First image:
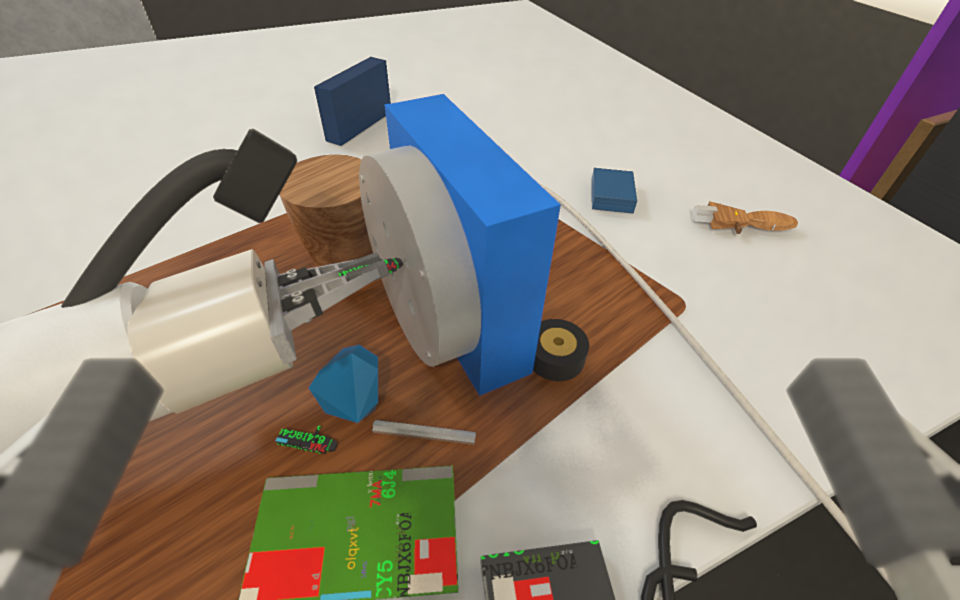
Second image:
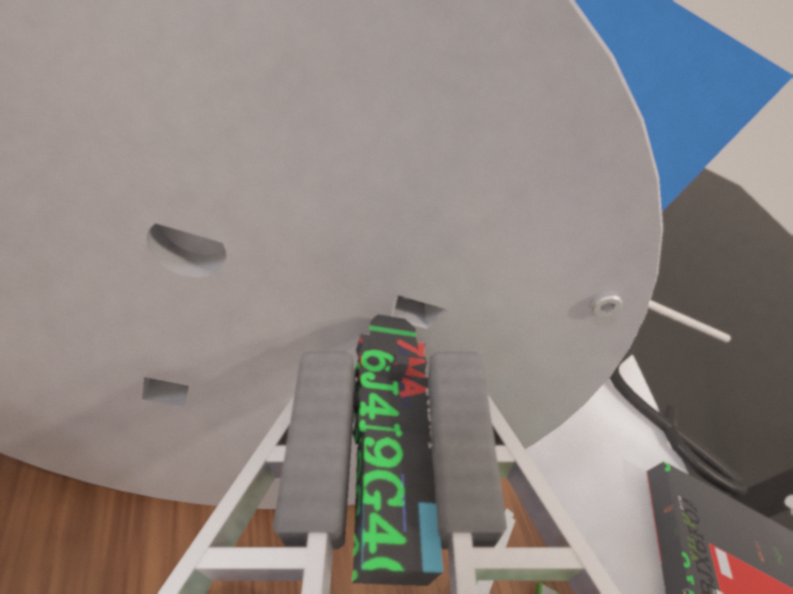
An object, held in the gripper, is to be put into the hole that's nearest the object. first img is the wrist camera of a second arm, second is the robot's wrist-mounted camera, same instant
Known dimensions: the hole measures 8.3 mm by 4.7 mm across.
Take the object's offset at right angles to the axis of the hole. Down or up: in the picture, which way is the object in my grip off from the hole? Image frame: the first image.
up
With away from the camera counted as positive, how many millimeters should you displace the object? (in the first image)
-4.1 mm
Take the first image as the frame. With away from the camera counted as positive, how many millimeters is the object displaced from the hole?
4.1 mm
